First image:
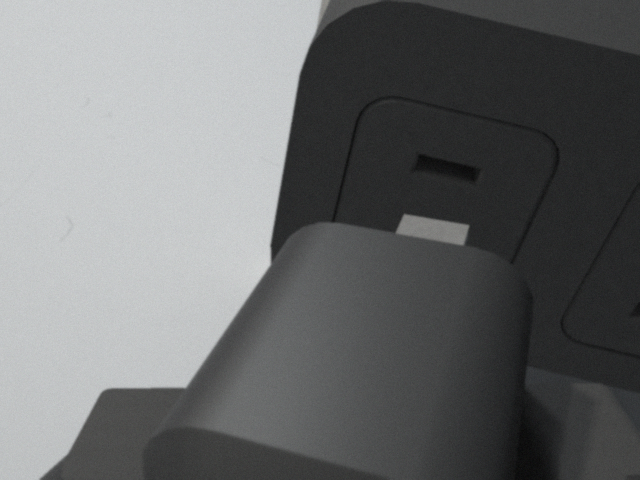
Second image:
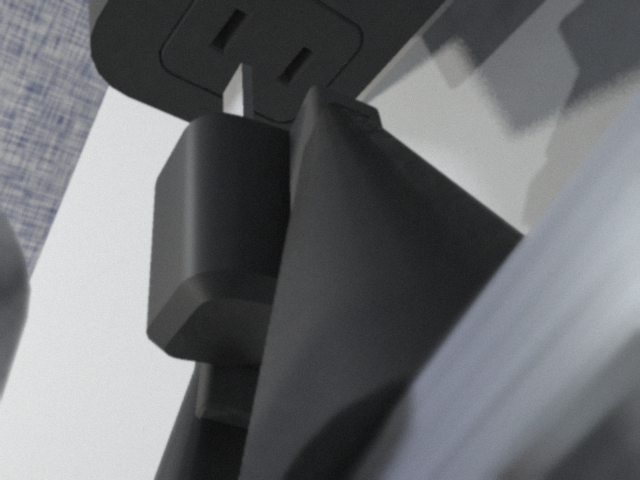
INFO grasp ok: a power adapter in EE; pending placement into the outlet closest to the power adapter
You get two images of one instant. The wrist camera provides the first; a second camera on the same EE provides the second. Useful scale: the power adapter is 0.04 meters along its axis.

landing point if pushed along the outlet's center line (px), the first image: (433, 216)
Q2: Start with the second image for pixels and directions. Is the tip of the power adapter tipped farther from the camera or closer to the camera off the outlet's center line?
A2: closer
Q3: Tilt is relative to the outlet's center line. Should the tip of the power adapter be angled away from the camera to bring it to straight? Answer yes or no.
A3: yes
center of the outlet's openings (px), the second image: (264, 49)
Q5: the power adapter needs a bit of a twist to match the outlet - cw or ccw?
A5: cw
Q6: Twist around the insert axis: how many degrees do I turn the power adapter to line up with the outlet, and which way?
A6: 11°, clockwise
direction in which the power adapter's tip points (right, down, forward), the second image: [-0.08, -0.83, 0.55]
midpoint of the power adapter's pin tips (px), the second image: (278, 92)
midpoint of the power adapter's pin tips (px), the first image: (430, 277)
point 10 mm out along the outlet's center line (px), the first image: (428, 272)
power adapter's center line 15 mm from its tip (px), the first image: (396, 375)
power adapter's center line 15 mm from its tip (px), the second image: (283, 174)
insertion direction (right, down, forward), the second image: [-0.23, -0.75, 0.62]
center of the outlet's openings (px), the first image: (431, 217)
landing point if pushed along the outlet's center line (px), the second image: (264, 48)
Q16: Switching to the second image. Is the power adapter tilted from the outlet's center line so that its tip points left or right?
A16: right
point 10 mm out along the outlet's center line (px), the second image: (276, 90)
